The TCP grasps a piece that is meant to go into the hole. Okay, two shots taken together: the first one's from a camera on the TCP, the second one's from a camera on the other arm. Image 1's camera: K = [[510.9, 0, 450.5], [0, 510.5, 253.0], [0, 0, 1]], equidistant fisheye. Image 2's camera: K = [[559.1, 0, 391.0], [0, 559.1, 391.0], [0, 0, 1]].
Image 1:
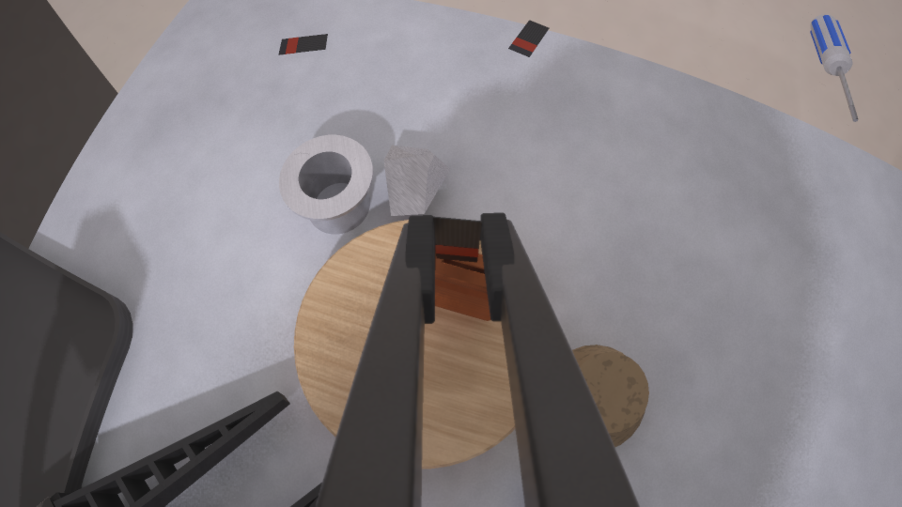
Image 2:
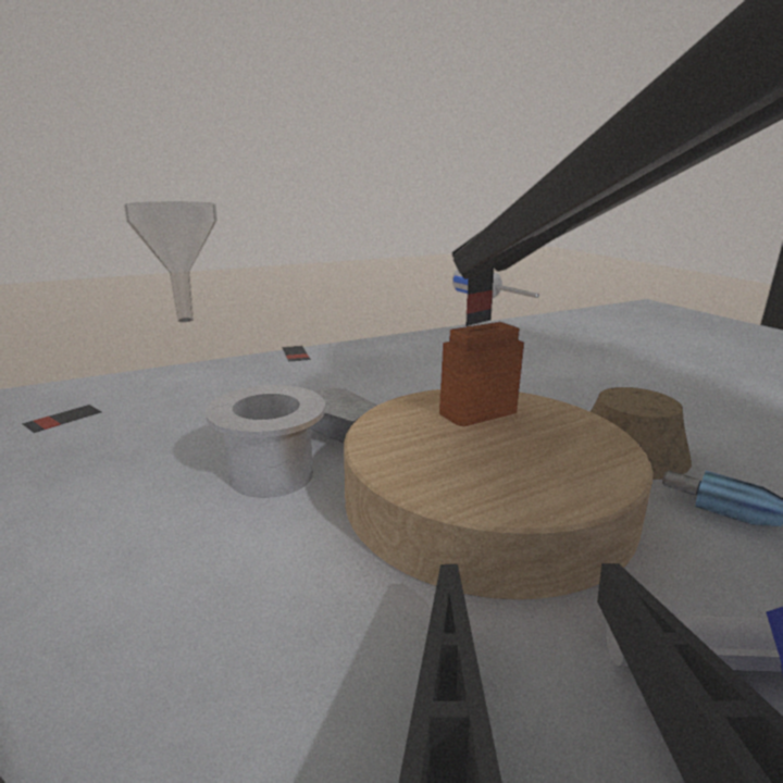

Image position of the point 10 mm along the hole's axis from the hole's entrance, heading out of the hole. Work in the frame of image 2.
(487, 297)

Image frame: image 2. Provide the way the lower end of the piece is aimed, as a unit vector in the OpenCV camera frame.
[0.00, 0.94, 0.35]

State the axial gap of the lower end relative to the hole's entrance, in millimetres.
2

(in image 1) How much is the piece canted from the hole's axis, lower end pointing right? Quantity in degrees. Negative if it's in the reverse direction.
-0.4

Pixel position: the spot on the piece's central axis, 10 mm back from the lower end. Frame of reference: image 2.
(480, 292)

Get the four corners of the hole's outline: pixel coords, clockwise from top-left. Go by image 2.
(467, 330), (499, 325), (502, 326), (470, 331)

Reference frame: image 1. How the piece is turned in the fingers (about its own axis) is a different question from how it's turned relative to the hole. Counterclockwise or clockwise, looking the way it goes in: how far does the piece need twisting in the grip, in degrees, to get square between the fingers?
counterclockwise, 7.9 degrees

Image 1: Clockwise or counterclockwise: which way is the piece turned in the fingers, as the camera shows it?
clockwise

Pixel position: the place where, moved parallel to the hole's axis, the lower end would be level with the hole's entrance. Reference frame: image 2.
(478, 328)

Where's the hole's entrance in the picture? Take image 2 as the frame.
(485, 328)

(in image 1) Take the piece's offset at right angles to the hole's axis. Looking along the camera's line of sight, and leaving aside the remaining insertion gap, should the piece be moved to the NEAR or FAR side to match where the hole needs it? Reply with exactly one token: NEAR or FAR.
NEAR

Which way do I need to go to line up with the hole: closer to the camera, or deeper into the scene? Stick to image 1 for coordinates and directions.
Closer to the camera.

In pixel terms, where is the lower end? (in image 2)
(478, 323)

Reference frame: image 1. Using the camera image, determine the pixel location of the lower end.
(456, 259)

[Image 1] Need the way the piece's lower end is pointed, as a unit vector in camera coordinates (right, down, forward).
[0.00, 0.39, 0.92]

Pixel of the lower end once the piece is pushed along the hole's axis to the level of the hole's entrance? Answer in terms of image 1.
(456, 262)

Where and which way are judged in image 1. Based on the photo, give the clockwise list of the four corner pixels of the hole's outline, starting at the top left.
(443, 257), (485, 269), (484, 273), (442, 261)

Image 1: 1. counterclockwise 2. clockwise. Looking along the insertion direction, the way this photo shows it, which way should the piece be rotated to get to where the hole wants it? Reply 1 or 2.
2

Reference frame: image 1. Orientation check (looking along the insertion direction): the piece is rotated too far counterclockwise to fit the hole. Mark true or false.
True

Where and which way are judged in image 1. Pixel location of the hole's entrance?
(464, 265)

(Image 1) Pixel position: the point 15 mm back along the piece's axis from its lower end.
(457, 238)

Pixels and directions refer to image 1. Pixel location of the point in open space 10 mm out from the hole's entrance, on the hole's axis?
(464, 253)

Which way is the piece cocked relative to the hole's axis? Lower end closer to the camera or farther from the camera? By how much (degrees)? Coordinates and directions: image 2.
1.3° closer
